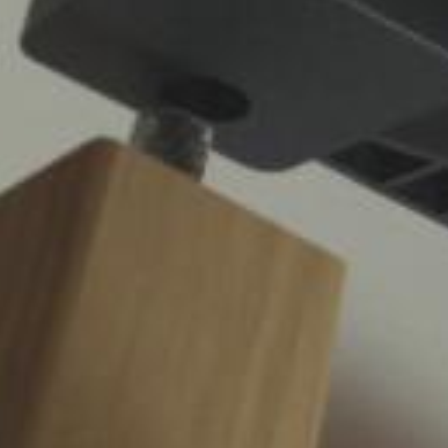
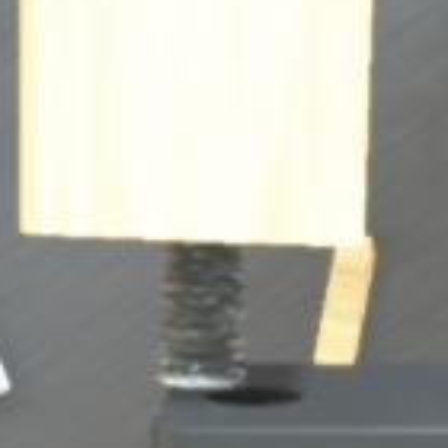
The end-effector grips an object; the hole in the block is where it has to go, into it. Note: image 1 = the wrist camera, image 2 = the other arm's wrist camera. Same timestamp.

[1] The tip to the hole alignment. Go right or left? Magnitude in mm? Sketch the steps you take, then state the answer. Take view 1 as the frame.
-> Tip at (173,125), hole at (204,99)
Gap along the axis ≈ 1.3 mm
Pushed straight in, it lands at (176,114)
Its miss has a component of 24.2 px left
Scale that way ≈ 10.44 px/mm
Offset = 24.2 / 10.44 = 2.3 mm
=> 2.3 mm right
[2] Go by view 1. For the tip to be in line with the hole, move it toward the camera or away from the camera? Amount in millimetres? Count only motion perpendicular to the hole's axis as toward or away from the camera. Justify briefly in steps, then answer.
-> View 1: tip at (173,125), hole at (204,99)
View 2: tip at (201,382), hole at (254,396)
Let g be the gap along the axis, d the offset away from view 1's camera, and s the offset to the right in view 1
s ≈ -2.3 mm
In view 1 it looks 3.2 mm out along the axis: 0.87 g + 0.49 d = 3.2
In view 2 it looks -4.8 mm across the axis (right is positive): -0.9 d + 0.44 s = -4.8
Solving: g = 1.3 mm, d = 4.2 mm
=> 4.2 mm toward
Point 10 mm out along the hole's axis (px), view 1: (184,189)
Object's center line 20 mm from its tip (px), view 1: (129,303)
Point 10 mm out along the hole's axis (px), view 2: (252,284)
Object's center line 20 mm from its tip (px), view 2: (205,152)
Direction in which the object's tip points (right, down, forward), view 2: [-0.04, 0.97, 0.24]
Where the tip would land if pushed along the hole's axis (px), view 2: (201,396)
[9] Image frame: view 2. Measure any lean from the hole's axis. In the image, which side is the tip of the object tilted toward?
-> Left
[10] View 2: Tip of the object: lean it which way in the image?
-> Right
